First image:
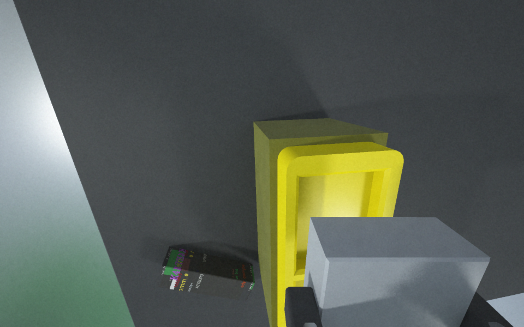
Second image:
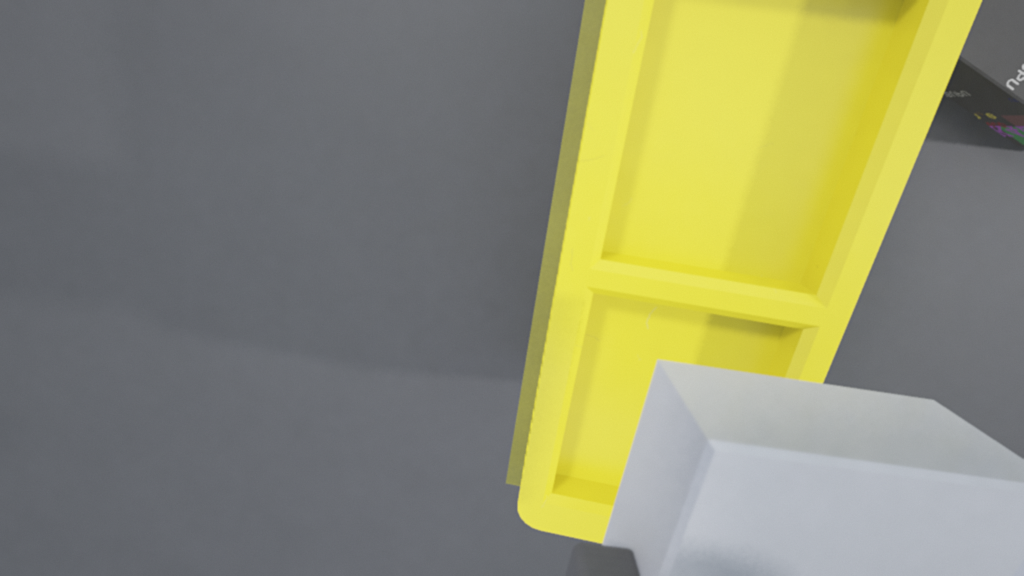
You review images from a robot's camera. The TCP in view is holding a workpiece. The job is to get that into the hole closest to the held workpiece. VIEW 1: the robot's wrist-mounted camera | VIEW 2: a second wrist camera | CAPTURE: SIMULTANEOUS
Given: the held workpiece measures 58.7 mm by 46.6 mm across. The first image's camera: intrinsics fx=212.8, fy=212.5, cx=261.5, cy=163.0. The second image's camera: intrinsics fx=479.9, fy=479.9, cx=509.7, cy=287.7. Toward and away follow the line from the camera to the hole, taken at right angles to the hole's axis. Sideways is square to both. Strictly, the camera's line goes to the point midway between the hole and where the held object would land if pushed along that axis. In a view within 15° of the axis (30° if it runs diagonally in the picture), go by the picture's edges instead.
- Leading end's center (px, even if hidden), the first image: (359, 275)
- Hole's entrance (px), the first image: (339, 224)
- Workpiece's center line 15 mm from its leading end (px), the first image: (378, 311)
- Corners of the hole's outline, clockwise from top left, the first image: (300, 178), (387, 171), (371, 262), (296, 272)
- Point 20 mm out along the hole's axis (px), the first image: (360, 249)
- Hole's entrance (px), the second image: (666, 424)
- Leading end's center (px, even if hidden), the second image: (737, 517)
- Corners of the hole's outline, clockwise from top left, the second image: (593, 296), (807, 332), (729, 535), (551, 498)
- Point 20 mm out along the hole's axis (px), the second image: (682, 481)
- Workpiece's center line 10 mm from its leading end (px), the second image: (765, 565)
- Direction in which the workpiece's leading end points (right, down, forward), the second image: [-0.01, -0.33, 0.94]
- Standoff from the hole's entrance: 3.08 cm
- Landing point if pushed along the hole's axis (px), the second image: (698, 418)
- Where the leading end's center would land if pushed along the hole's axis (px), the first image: (327, 231)

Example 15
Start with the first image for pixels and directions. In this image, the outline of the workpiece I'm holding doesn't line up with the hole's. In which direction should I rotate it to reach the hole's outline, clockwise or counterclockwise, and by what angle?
Counterclockwise, 2°.

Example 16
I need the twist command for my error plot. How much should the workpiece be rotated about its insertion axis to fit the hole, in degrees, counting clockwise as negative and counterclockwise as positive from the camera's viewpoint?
2°

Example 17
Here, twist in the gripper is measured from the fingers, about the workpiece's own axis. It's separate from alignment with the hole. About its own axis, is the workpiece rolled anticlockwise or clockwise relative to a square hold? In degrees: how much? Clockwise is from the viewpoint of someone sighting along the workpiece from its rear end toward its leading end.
0°

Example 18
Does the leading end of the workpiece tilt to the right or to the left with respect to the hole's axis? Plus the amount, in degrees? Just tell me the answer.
Right, 7°

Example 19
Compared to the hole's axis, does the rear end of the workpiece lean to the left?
Yes
